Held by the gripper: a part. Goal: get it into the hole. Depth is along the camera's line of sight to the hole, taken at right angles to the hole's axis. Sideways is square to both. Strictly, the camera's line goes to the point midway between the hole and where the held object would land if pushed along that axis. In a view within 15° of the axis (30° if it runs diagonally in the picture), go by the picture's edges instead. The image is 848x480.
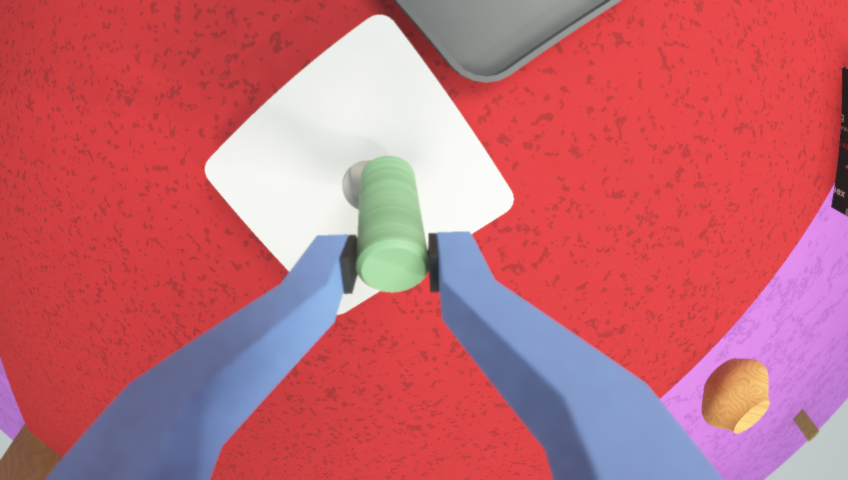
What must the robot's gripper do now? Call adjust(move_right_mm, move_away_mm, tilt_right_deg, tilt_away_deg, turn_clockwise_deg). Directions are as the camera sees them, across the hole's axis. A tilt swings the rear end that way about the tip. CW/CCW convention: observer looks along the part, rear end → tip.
adjust(-5.9, 7.9, -10, -13, 0)
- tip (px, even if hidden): [387, 178]
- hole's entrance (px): [368, 186]
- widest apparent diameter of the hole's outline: 54 px
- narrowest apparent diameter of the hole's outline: 51 px
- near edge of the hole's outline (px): [376, 161]
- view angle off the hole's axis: 19 deg
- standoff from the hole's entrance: 6.9 mm
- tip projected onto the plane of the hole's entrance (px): [388, 173]
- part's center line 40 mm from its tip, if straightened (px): [377, 218]
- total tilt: 16 deg
